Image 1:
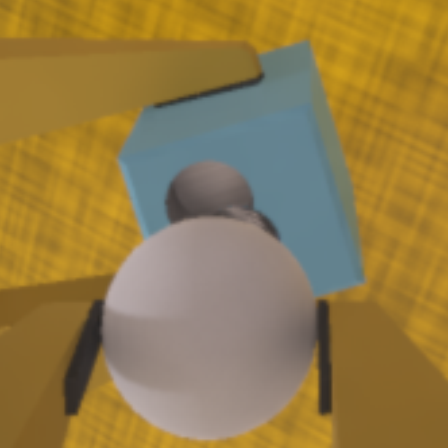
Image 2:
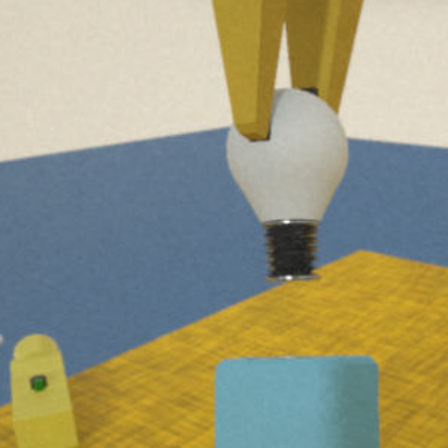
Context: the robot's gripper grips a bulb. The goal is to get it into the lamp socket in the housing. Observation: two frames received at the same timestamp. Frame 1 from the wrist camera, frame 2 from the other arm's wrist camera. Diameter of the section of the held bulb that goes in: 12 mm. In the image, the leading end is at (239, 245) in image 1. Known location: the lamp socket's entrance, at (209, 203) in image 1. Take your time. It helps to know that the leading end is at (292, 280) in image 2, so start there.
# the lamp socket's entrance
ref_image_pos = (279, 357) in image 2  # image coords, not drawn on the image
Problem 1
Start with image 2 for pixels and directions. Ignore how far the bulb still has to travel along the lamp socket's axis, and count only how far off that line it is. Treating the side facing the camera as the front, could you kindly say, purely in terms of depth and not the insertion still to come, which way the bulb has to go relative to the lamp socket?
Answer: Toward the front

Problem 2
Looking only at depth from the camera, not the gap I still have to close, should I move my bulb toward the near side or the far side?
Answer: Toward the near side.

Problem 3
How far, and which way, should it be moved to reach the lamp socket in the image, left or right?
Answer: 3 mm left

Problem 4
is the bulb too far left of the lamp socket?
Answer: no

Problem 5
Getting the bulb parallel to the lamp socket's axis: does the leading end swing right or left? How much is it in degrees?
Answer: left, 2°

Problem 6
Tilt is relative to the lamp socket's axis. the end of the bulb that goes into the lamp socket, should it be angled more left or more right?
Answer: left

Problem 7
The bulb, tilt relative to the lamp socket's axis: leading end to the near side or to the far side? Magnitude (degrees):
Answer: far side, 4°

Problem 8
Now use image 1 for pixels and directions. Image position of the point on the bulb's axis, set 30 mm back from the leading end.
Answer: (206, 337)

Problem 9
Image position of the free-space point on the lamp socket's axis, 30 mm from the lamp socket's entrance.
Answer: (192, 280)

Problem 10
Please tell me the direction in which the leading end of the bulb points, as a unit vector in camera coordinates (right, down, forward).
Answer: [0.06, -0.15, 0.99]

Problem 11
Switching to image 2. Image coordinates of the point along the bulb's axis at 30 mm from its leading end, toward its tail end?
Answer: (287, 134)

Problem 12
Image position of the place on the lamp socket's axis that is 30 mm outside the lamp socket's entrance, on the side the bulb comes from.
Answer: (279, 207)

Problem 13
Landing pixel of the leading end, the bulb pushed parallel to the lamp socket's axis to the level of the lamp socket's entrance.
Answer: (293, 357)

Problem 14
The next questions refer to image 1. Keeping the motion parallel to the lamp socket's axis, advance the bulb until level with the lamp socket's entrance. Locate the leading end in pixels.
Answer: (244, 209)
